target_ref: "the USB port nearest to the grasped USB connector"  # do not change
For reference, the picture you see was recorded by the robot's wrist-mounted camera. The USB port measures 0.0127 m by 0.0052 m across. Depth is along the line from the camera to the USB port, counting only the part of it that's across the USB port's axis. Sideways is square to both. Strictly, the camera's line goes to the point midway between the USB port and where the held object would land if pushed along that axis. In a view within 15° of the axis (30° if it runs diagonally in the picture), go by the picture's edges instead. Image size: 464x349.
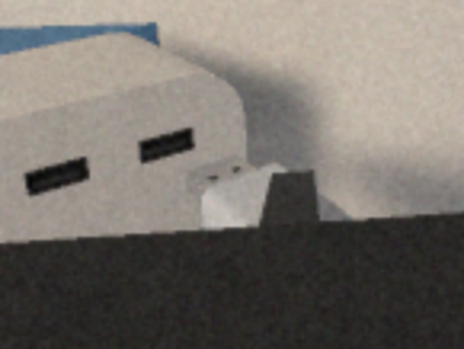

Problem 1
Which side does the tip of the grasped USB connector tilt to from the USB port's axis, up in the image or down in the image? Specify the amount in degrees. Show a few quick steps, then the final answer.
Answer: Tip at [211, 172]
10 mm back along its center line: [237, 192]
If it were straight, that would be at [237, 189]
The difference has a component of 2.8 px down in the image
At about 5.19 px/mm, that's 2.8 / 5.19 = 0.5 mm
Its back end leans asin(0.5 / 10) = 3° that way, so its tip points up in the image
=> Up, 3°
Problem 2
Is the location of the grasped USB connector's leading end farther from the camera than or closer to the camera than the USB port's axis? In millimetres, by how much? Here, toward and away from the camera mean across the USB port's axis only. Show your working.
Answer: Tip at [211, 172], USB port at [167, 145]
Gap along the axis ≈ 11.1 mm
Pushed straight in, it lands at [185, 154]
Its miss has a component of 20.0 px farther from the camera
Scale that way ≈ 3.97 px/mm
Offset = 20.0 / 3.97 = 5.0 mm
=> Farther, 5.0 mm
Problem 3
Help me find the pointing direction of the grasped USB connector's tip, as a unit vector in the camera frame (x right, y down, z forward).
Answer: [-0.56, -0.41, 0.72]
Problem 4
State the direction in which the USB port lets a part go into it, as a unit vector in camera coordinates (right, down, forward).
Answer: [-0.56, -0.34, 0.76]
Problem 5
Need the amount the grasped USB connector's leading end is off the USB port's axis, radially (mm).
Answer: 5.1 mm
